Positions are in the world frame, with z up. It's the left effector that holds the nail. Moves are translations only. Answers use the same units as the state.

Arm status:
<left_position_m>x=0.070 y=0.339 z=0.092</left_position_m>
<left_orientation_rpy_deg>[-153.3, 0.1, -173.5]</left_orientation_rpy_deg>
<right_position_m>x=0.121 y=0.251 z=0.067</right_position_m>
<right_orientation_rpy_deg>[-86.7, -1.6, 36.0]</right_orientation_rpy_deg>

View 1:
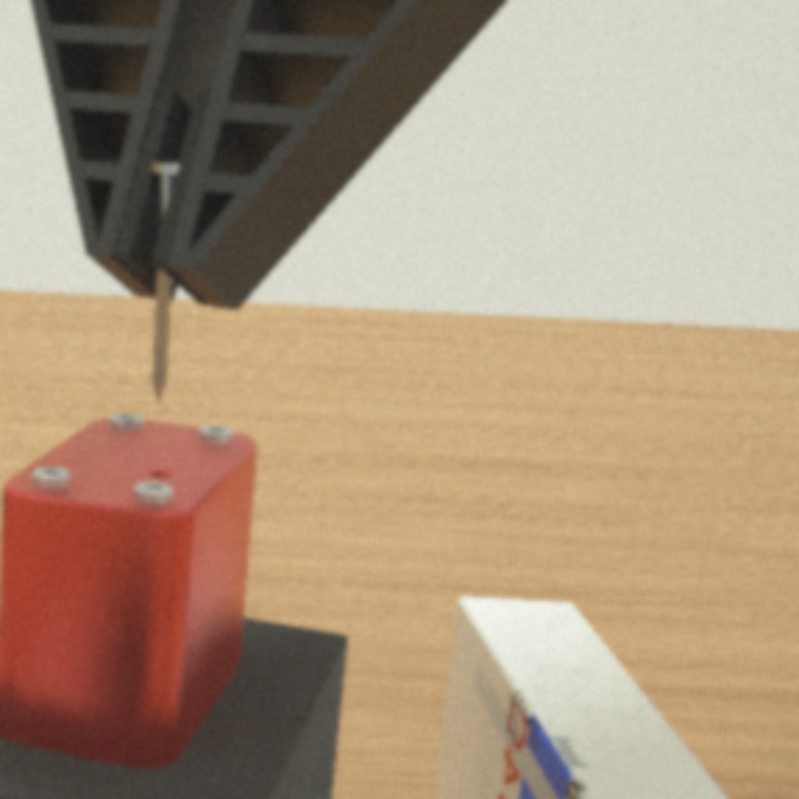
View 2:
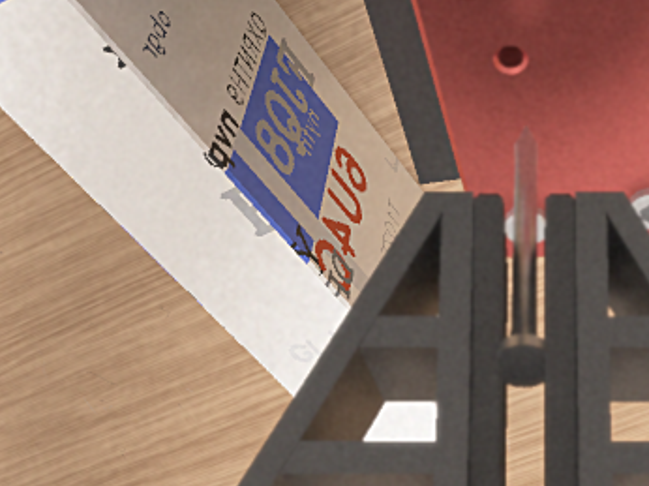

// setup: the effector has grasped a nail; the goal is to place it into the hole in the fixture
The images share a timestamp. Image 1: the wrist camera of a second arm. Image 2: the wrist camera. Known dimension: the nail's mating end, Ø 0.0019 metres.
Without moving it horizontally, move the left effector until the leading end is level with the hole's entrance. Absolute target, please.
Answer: x=0.070 y=0.339 z=0.083
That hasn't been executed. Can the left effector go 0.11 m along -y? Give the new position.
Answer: x=0.070 y=0.229 z=0.092
